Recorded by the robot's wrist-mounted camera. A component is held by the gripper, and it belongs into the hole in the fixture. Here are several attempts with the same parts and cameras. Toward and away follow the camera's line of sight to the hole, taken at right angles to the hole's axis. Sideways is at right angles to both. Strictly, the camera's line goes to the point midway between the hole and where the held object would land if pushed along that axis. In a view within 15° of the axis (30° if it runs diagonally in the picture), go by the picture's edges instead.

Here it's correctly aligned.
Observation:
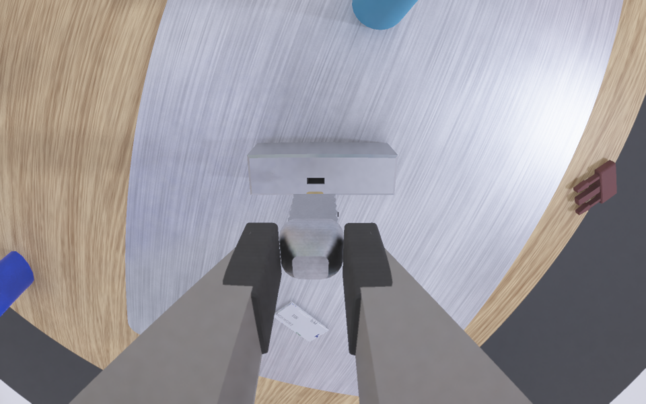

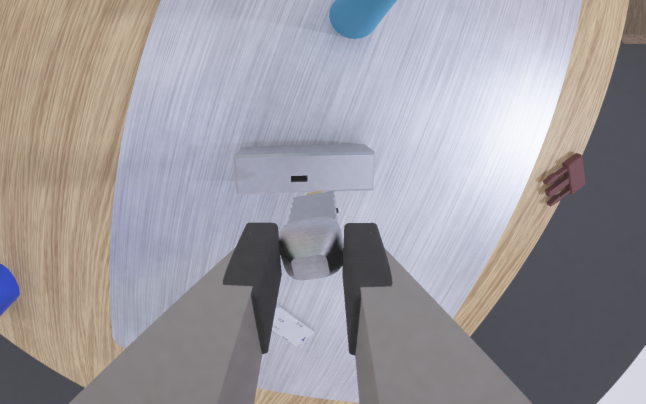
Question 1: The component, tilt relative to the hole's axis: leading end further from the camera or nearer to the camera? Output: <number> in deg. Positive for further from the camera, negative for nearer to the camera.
-3
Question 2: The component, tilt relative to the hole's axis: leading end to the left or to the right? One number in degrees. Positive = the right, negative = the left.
6
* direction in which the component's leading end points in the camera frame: [0.00, -0.40, 0.92]

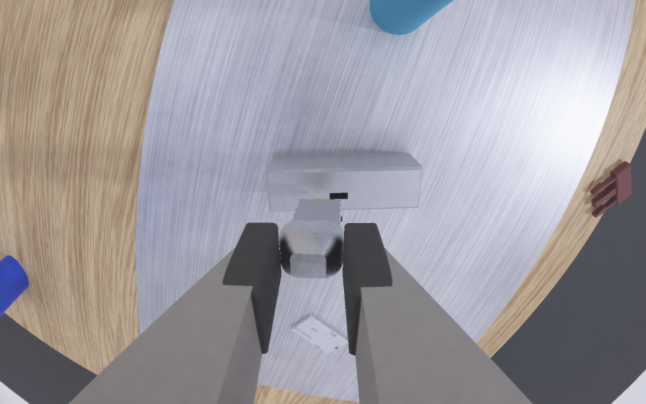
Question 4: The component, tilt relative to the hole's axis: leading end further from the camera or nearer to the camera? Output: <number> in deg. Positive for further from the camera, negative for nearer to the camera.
4
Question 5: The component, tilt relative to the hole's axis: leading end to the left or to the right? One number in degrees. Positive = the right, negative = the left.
3
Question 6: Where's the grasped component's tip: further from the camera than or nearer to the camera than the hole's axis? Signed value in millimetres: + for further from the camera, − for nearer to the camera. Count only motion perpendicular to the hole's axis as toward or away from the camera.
-1.9
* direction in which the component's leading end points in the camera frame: [0.06, -0.34, 0.94]

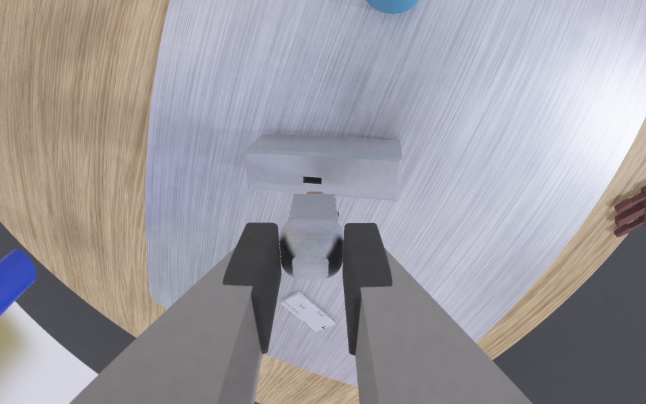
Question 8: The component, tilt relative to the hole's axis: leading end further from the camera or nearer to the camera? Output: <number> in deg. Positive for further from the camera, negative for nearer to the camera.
9
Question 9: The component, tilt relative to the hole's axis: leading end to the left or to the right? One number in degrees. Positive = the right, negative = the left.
-8
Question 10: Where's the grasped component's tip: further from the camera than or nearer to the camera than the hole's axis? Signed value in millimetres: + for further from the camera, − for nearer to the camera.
1.0
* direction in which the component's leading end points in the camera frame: [0.00, -0.40, 0.92]
